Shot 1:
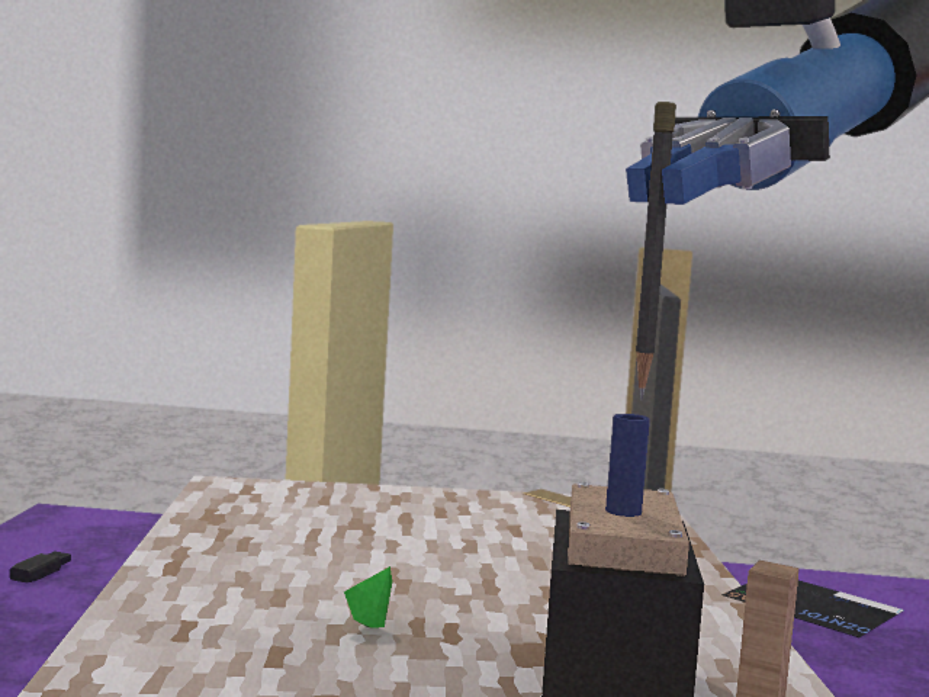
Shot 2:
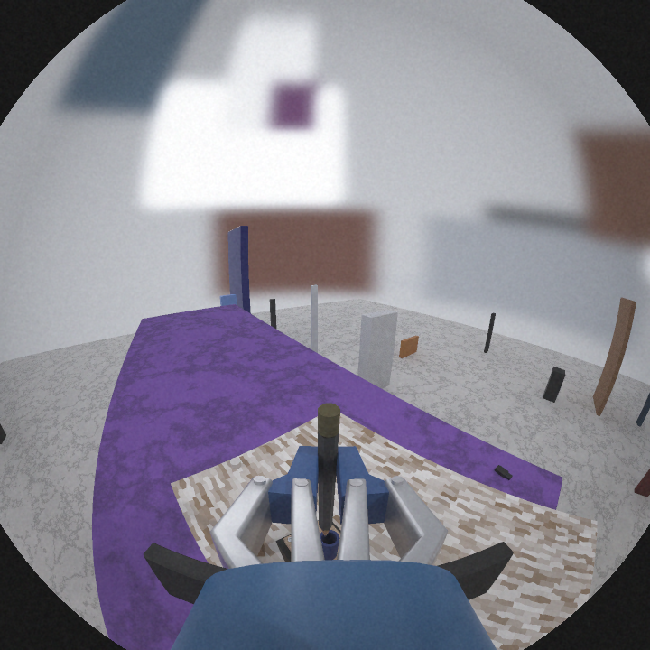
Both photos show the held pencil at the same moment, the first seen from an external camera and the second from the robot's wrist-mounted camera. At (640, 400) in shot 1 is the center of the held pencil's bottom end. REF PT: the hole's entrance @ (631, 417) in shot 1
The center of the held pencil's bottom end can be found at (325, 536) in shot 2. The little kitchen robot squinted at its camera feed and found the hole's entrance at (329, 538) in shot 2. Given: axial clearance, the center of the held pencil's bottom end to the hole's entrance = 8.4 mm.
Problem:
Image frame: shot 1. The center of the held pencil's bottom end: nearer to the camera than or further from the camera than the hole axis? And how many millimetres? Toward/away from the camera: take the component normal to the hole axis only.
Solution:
nearer, 0.2 mm
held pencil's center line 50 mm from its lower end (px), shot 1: (650, 291)
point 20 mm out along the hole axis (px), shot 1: (635, 374)
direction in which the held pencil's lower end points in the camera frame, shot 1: [-0.06, 0.99, 0.13]
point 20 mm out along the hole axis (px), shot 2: (329, 529)
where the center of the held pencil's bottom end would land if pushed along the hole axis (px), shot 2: (325, 539)
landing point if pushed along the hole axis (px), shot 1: (639, 417)
